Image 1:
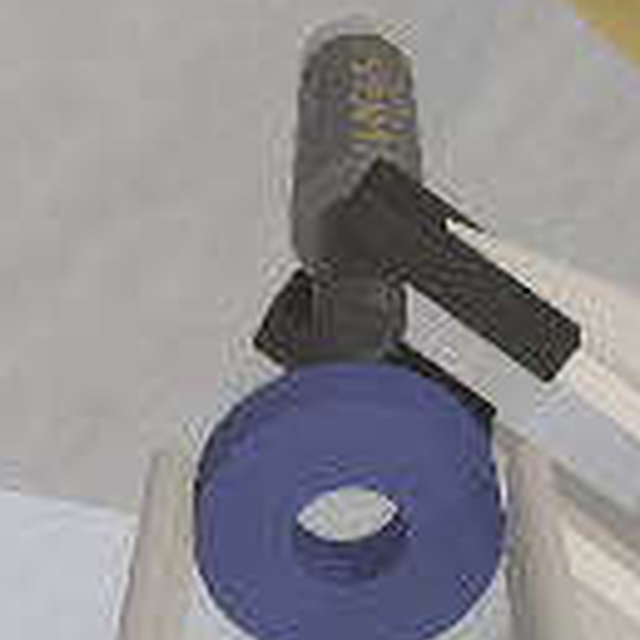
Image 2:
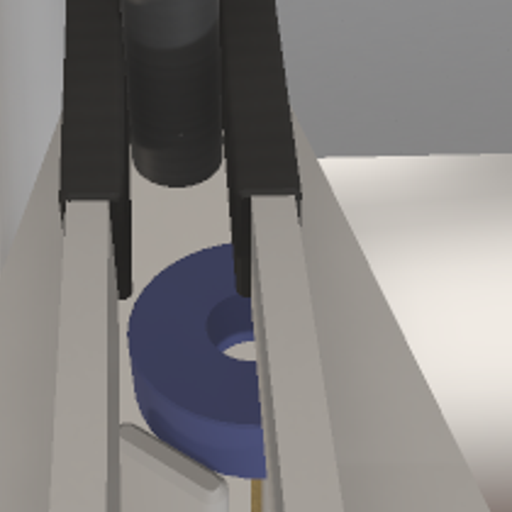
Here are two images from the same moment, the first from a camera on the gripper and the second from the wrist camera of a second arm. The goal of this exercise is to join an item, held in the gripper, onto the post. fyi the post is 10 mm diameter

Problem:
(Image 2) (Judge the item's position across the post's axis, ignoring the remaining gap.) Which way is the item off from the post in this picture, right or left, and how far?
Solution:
Right, 7.9 mm
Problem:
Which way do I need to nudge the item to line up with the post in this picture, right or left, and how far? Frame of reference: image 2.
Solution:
Left, 7.9 mm
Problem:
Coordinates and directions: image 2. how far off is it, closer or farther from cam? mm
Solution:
closer, 3.3 mm
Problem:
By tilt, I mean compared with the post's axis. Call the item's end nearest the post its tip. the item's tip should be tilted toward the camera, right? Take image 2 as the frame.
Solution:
yes
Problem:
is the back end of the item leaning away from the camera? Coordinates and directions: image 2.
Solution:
no
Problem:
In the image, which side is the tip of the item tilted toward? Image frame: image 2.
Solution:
Left
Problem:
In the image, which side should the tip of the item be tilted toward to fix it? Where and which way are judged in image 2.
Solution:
Right
